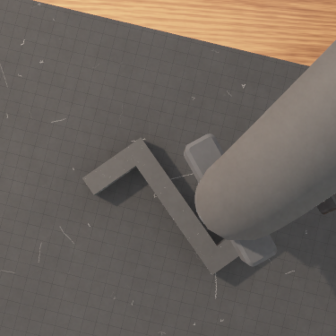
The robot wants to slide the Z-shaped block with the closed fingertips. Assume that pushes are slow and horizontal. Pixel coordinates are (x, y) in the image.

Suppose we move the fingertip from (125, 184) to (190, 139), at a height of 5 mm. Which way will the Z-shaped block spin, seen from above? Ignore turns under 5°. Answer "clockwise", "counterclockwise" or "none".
clockwise
